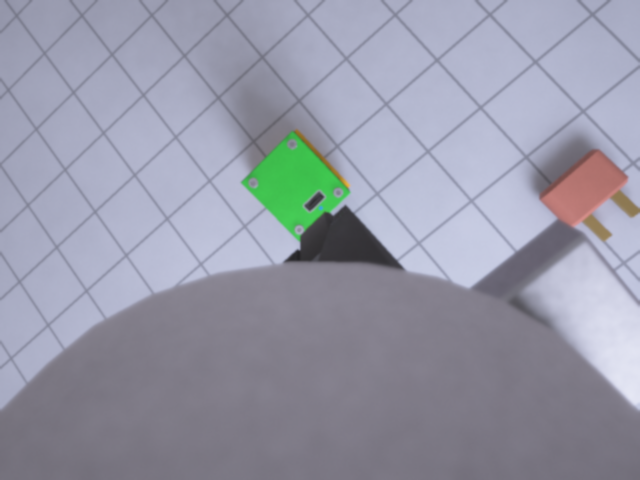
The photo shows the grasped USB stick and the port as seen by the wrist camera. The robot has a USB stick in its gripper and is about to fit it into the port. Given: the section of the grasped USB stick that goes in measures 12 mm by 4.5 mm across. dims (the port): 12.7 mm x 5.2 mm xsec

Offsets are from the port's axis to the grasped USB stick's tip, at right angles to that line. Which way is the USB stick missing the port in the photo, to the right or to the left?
It's missing it to the right.
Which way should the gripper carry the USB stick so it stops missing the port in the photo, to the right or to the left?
It should carry it to the left.
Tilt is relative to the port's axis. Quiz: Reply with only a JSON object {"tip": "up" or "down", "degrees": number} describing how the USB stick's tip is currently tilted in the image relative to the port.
{"tip": "up", "degrees": 6}
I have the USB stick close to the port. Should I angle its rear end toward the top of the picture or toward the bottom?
Top
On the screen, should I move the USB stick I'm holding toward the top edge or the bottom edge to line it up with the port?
top
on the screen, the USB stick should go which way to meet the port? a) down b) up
b
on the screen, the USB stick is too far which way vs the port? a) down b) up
a
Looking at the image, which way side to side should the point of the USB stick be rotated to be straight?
Right
